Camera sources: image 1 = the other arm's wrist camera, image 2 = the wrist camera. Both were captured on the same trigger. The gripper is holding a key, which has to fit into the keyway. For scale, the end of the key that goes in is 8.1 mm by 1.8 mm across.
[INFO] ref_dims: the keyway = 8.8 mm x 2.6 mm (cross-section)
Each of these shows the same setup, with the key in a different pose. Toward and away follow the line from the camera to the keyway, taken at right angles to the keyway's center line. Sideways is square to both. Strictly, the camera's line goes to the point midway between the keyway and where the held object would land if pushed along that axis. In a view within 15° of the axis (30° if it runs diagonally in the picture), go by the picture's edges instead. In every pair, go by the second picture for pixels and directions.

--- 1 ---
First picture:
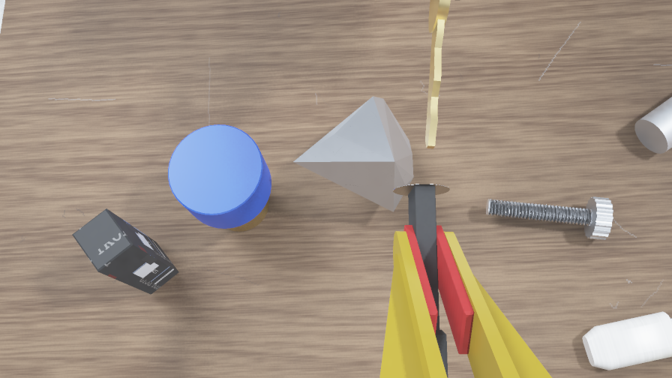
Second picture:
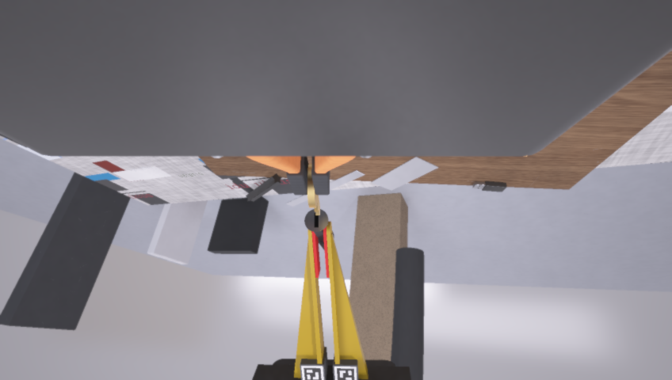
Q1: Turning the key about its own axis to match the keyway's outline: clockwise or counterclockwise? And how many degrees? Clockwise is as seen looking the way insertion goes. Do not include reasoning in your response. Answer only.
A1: 0.0°
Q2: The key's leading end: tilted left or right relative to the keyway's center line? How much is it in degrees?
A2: left, 4.2°
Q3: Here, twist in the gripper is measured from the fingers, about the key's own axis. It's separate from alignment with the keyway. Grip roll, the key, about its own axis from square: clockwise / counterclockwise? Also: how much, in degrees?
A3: 0.0°
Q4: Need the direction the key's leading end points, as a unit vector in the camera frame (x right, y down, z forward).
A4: [0.00, 0.33, 0.94]

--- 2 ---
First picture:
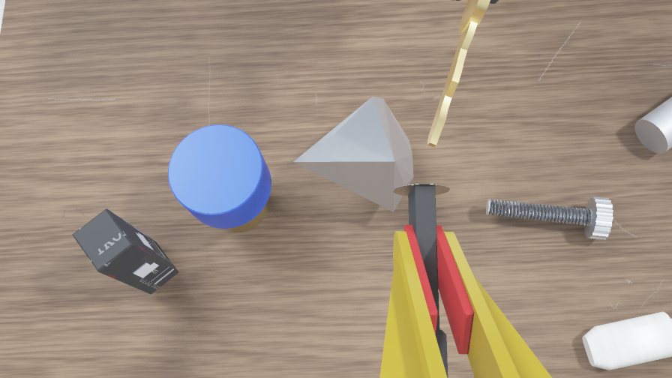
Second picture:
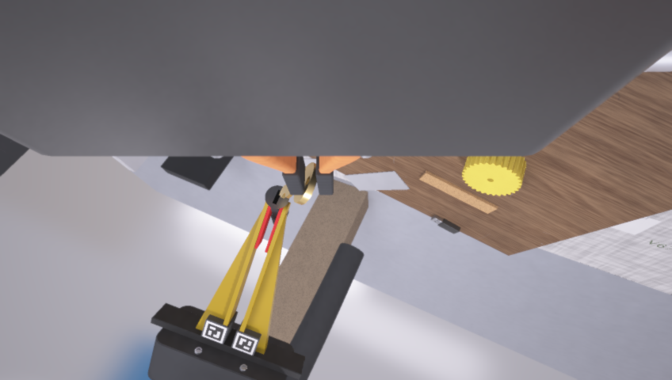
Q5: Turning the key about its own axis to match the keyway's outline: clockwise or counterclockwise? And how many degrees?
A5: clockwise, 4.4°
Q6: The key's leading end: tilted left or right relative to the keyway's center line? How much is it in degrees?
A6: left, 16.7°
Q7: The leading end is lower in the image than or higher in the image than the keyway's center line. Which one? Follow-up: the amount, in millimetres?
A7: lower, 1.1 mm
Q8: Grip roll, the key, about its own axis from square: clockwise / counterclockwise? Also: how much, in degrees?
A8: clockwise, 18.8°
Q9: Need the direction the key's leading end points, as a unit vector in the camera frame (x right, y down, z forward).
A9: [-0.41, 0.10, 0.91]

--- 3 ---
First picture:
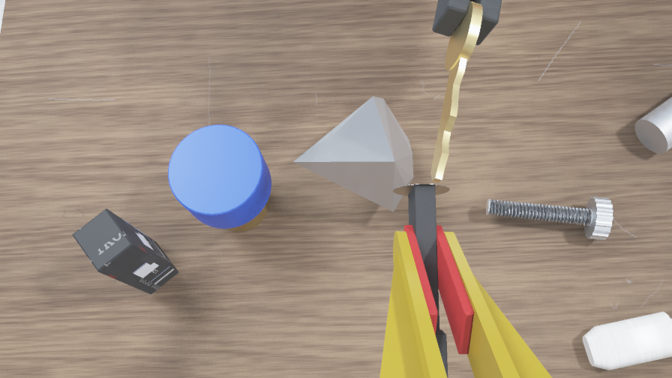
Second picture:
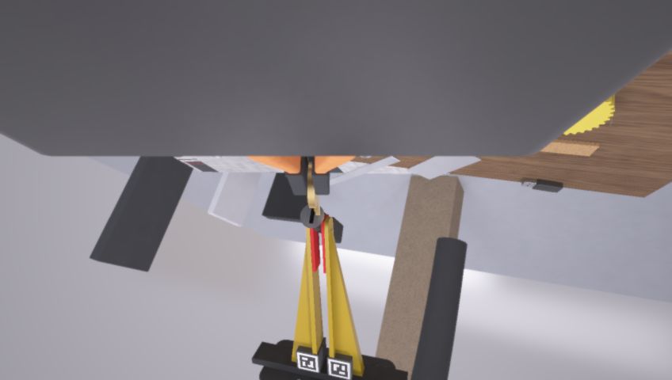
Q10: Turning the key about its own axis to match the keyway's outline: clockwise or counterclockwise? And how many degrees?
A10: clockwise, 8.3°
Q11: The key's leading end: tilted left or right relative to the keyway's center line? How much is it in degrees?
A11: left, 13.1°
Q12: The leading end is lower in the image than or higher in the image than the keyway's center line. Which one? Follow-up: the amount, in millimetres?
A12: higher, 0.7 mm
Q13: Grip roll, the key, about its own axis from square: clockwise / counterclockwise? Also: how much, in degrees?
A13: 0.0°
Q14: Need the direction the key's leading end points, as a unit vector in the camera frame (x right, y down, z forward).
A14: [0.00, 0.33, 0.94]

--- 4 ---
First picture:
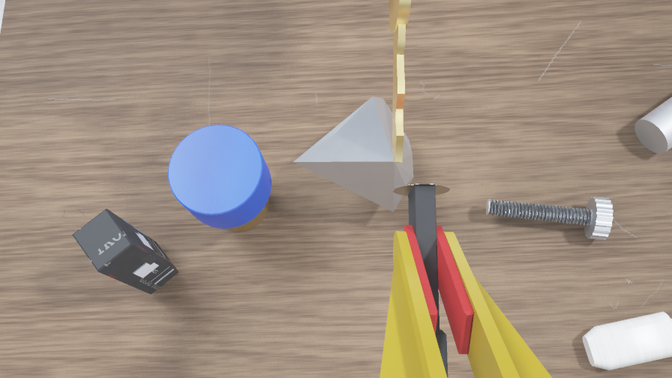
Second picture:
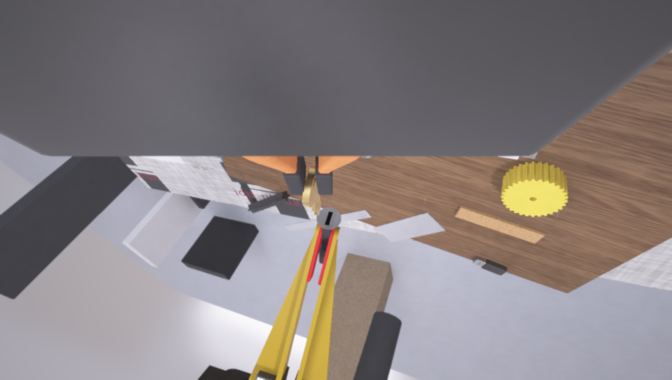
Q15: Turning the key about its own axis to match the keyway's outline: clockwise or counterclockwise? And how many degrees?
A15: clockwise, 1.3°
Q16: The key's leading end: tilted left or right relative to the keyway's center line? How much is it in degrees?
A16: right, 2.9°
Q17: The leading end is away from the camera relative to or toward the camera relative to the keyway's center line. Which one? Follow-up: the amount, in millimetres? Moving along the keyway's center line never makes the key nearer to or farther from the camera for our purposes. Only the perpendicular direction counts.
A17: toward, 0.2 mm
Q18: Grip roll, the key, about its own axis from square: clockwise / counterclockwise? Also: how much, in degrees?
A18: clockwise, 14.5°
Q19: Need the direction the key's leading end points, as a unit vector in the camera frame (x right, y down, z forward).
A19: [0.00, 0.33, 0.94]

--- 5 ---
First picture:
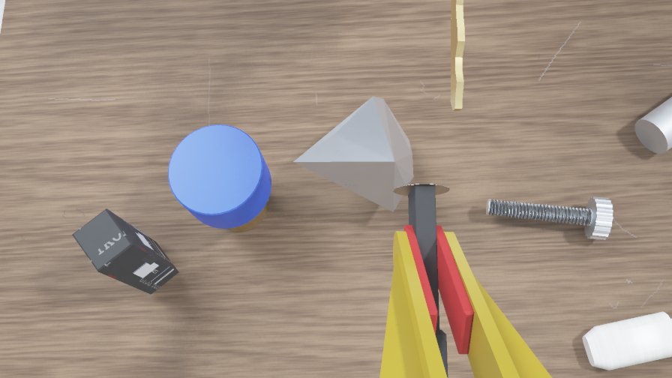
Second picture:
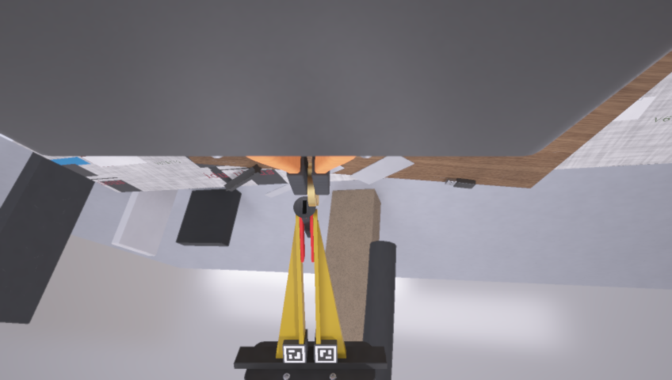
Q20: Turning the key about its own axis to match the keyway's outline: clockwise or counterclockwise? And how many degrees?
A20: 0.0°
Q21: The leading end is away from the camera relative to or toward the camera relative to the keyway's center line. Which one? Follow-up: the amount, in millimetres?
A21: toward, 5.8 mm
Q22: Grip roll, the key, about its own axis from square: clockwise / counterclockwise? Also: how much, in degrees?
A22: clockwise, 0.1°
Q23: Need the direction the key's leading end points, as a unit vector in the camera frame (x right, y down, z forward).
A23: [-0.01, 0.20, 0.98]
